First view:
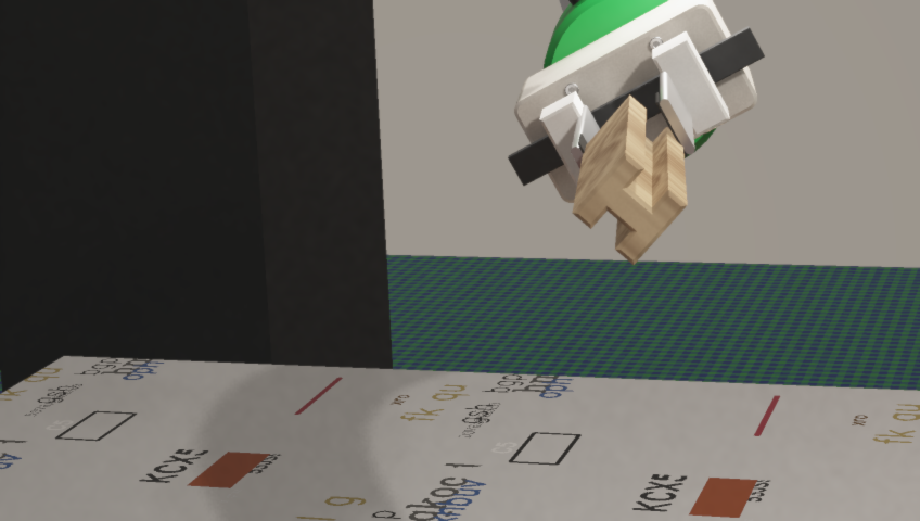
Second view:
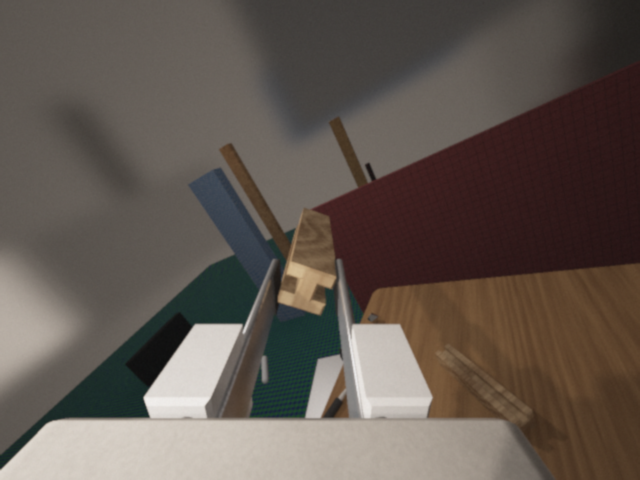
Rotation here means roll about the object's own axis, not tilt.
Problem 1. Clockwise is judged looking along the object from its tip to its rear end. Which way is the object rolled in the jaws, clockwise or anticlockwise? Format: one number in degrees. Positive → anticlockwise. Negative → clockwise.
21
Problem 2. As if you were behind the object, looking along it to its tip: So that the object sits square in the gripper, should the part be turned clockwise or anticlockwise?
anticlockwise
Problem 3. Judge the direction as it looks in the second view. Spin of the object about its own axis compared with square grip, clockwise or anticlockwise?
clockwise
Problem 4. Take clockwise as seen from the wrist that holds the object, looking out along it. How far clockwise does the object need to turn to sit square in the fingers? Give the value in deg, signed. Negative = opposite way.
-21
